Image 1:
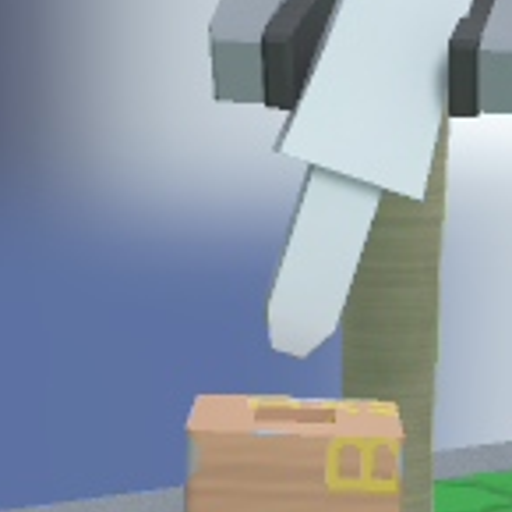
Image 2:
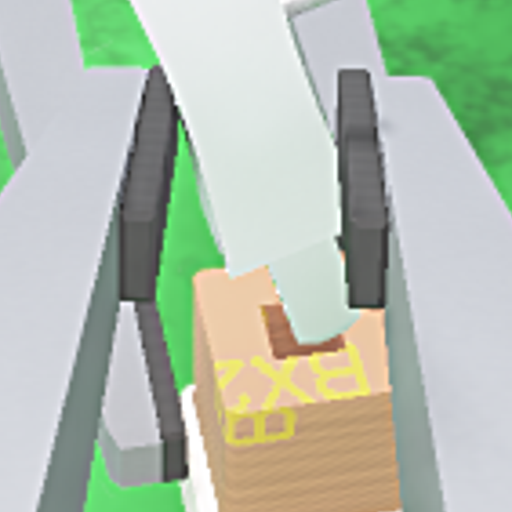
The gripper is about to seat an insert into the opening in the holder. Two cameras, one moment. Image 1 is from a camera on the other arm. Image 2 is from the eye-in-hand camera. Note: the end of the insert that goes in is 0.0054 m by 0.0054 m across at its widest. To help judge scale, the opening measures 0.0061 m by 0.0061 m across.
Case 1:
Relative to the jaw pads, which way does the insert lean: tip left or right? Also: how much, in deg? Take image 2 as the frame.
Right, 15 degrees

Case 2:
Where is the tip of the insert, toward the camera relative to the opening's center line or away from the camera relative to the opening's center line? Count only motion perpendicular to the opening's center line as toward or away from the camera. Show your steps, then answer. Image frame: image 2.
Image 2: tip at (327, 325), opening at (302, 327)
Image 1: tip at (286, 351), opening at (295, 414)
Let g be the gap along the axis, d the offset away from image 2's camera, and s the offset to the right in image 2
s ≈ 2.0 mm
In image 2 it looks 0.3 mm out along the axis: 0.69 g + 0.73 d - 0.01 s = 0.3
In image 1 it looks 4.9 mm out along the axis: 0.98 g - 0.17 d + 0.05 s = 4.9
Solving: g = 4.3 mm, d = -3.6 mm
Answer: Toward

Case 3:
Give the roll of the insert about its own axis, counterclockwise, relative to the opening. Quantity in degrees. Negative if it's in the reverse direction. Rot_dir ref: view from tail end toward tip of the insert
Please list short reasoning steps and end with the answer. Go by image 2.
Across its tip, its midline runs from (312, 332) to (341, 319)
Matched to the opening, that would run from (312, 330) to (342, 320)
So it's rolled about 5° counterclockwise
Answer: 5

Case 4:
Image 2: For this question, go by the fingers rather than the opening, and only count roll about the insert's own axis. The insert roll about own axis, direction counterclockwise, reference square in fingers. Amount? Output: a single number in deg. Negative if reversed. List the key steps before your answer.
Across its tip, its midline runs from (312, 332) to (341, 319)
Square in the fingers, that would run from (311, 327) to (342, 323)
So it's rolled about 19° counterclockwise
Answer: 19

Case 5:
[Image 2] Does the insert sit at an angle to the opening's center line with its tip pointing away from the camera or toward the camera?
Away

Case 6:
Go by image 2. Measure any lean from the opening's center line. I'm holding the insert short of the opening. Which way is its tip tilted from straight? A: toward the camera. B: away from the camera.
B

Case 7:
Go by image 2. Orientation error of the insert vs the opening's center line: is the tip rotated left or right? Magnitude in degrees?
Right, 15 degrees
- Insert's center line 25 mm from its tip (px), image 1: (390, 38)
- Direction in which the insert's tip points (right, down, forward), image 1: [-0.32, 0.94, 0.12]
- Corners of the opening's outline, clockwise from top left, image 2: (259, 306), (330, 296), (347, 350), (274, 360)
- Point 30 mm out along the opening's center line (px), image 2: (317, 44)
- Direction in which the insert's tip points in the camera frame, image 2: [0.24, 0.74, 0.63]
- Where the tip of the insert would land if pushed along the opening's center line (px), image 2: (324, 362)
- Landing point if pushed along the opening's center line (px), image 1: (284, 405)

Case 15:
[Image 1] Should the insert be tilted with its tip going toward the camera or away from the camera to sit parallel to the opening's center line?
Away

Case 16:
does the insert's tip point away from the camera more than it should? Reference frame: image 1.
no
